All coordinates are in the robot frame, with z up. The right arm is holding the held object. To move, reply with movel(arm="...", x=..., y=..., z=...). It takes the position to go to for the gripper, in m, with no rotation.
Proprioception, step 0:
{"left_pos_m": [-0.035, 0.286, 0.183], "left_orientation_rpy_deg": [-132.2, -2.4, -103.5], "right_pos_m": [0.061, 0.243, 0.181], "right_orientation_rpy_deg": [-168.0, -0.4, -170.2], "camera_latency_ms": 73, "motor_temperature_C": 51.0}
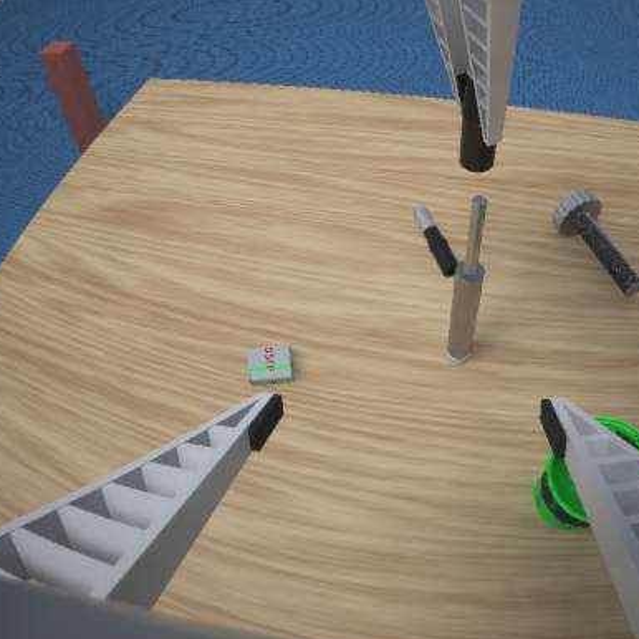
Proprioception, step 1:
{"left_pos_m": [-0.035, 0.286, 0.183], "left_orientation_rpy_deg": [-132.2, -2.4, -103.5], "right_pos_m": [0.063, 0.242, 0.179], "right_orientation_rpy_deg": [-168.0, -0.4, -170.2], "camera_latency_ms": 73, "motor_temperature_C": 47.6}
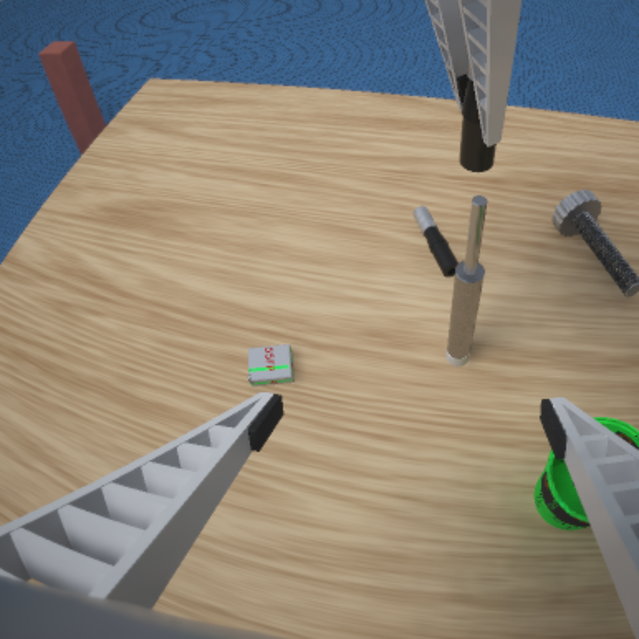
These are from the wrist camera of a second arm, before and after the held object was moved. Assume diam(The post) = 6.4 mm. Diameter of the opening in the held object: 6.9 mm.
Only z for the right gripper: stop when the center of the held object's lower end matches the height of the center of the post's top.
movel(arm="right", x=0.063, y=0.242, z=0.157)
